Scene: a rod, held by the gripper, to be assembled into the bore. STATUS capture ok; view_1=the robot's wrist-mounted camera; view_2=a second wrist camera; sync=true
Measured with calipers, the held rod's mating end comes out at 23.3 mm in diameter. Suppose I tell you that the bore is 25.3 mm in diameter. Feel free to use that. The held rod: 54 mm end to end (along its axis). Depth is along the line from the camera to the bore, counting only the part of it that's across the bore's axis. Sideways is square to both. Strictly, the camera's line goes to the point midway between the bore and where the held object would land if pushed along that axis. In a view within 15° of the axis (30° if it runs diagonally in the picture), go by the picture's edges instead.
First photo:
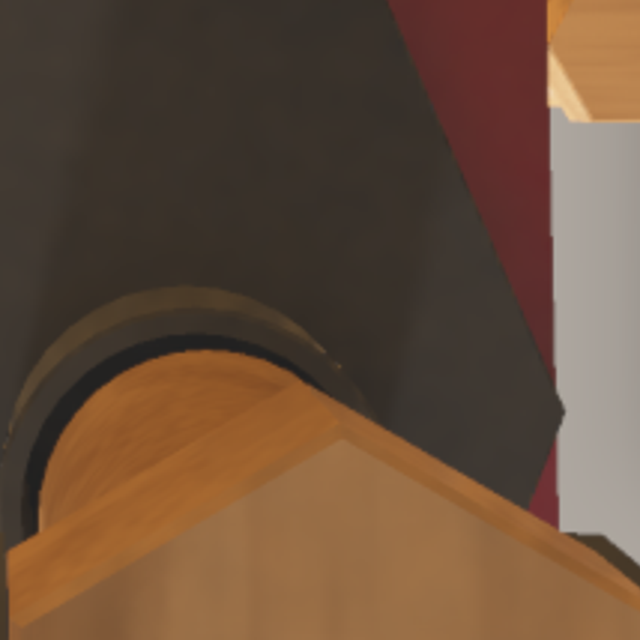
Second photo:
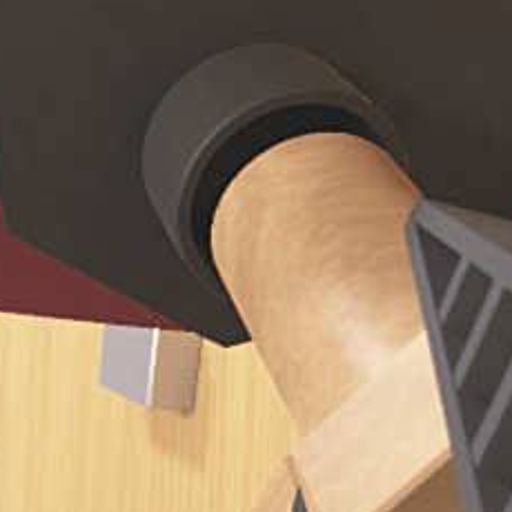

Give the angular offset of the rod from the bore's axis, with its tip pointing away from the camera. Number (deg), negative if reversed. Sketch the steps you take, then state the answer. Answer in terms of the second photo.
Tip at (306, 216)
30 mm back along its center line: (408, 371)
If it were straight, that would be at (420, 358)
The difference has a component of 3.7 px further from the camera
At about 7.64 px/mm, that's 3.7 / 7.64 = 0.5 mm
Its tail end leans asin(0.5 / 30) = 1° that way, so its tip points nearer to the camera
So: -1
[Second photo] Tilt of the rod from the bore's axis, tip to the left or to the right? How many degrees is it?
3° right
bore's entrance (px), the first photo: (198, 513)
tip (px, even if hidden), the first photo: (204, 514)
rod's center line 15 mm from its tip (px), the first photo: (231, 572)
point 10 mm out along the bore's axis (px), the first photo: (206, 546)
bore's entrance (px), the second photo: (296, 204)
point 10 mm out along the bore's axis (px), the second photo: (328, 244)
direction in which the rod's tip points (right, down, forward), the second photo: [-0.28, -0.31, 0.91]
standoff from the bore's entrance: 2.4 mm
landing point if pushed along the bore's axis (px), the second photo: (299, 207)
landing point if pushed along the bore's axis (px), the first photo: (202, 507)
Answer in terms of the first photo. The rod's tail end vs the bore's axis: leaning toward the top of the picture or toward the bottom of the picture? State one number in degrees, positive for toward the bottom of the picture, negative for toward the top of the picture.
1
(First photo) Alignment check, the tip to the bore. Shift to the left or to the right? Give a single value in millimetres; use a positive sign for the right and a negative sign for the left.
-0.3
